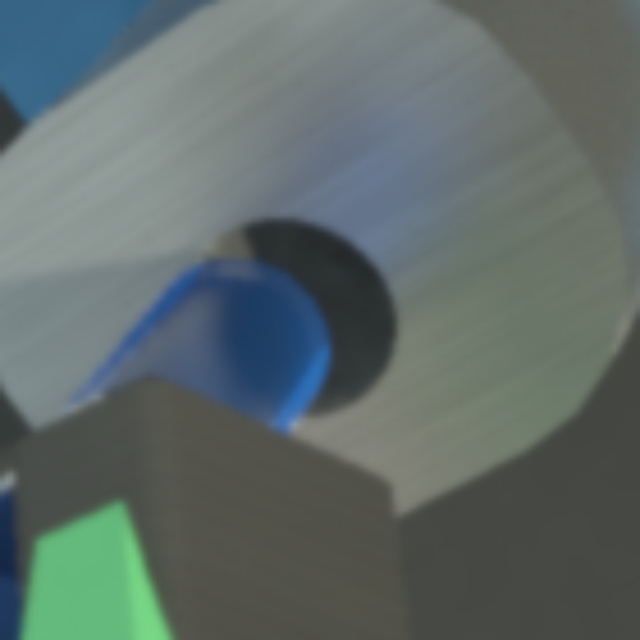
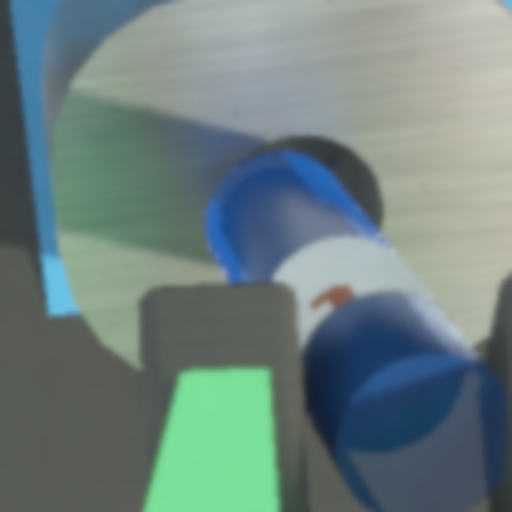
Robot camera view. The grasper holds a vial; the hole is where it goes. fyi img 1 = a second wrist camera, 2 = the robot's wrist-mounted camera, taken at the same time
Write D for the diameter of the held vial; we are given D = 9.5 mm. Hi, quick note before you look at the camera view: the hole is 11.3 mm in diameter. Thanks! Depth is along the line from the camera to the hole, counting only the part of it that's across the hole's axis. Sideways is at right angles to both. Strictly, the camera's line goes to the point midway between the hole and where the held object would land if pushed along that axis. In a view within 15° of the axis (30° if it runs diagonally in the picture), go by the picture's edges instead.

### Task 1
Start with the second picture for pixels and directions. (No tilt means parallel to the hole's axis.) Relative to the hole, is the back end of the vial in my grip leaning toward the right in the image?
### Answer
Yes

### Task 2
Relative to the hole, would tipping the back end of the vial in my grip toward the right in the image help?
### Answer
No

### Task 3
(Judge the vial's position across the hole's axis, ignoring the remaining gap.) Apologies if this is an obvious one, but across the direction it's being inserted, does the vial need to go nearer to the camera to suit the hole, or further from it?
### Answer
further

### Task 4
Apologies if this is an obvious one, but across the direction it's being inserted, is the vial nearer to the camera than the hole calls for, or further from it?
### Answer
nearer

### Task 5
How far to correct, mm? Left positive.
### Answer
-2 mm
